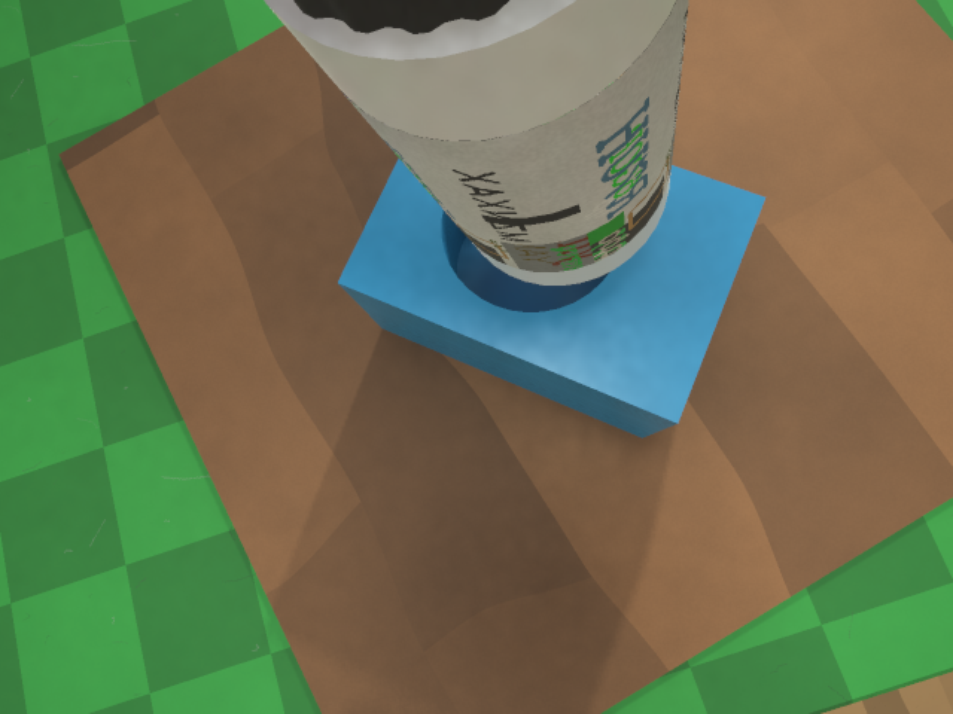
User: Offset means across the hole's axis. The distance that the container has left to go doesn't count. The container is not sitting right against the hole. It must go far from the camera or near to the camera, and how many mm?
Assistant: Far from the camera, by 2.6 mm.

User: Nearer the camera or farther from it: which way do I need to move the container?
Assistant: Farther from it.

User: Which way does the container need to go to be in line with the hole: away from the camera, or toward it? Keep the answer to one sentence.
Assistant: It needs to go away from the camera.

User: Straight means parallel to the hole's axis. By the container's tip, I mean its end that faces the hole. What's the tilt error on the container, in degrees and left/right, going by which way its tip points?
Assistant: 9° right

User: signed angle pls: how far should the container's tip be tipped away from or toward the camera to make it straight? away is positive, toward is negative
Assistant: -4°

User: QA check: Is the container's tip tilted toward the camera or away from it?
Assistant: The tip is tilted 4° away from the camera.

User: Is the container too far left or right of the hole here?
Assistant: right

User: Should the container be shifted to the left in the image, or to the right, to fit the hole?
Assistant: It should be shifted to the left.

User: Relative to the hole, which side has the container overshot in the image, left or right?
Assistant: Right
